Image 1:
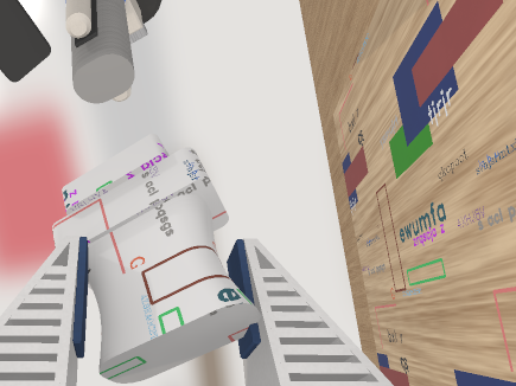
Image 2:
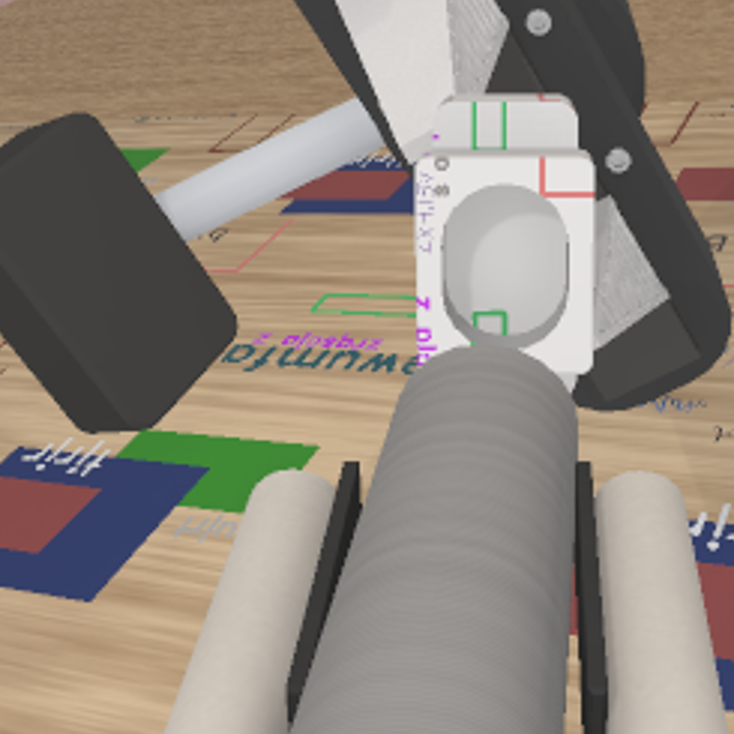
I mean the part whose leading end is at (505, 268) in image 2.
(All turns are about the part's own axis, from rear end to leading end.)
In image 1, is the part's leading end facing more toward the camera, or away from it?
Away

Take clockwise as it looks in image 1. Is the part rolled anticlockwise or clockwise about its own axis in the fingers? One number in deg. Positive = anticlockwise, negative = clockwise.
30

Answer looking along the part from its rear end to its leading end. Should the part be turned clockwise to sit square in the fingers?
Yes
